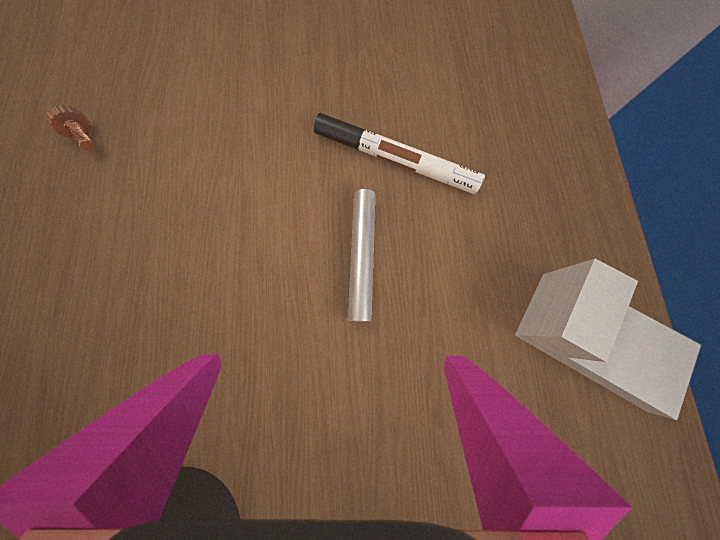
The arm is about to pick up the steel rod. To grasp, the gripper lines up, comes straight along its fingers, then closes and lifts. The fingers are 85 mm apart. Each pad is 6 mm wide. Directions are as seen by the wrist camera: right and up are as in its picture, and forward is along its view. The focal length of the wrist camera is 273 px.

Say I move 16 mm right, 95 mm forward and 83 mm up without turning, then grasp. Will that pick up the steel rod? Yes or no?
No
